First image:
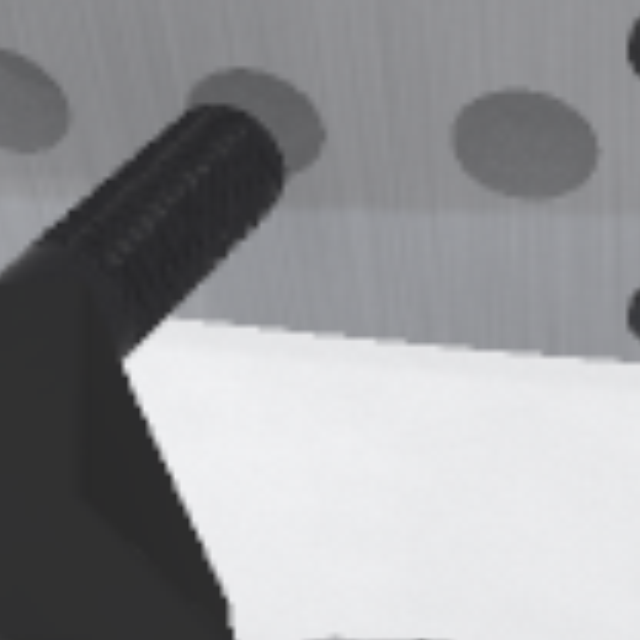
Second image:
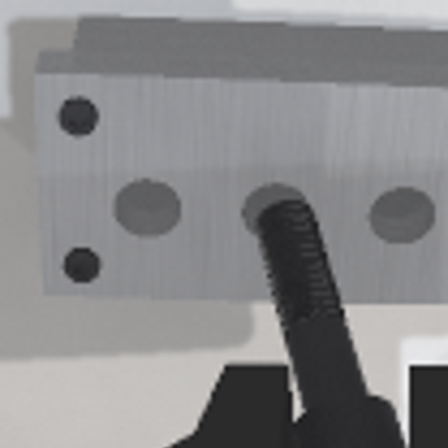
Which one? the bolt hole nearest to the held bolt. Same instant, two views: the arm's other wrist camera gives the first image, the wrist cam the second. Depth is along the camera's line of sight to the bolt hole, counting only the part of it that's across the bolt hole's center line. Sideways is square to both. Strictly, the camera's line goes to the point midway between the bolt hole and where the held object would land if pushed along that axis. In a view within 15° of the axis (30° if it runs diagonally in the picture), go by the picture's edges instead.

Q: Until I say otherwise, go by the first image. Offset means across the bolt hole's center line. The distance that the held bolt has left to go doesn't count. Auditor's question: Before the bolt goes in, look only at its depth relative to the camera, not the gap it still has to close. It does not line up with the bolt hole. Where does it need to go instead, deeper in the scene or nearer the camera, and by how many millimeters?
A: Nearer the camera, 1.0 mm

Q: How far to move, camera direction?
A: 1.0 mm toward the camera.

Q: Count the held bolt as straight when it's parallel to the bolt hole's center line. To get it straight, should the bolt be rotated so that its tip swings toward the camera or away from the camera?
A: Toward the camera

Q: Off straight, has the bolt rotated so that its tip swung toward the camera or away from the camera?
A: Away from the camera

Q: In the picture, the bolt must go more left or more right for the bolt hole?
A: More right

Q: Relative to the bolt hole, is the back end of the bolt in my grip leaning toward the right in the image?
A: No
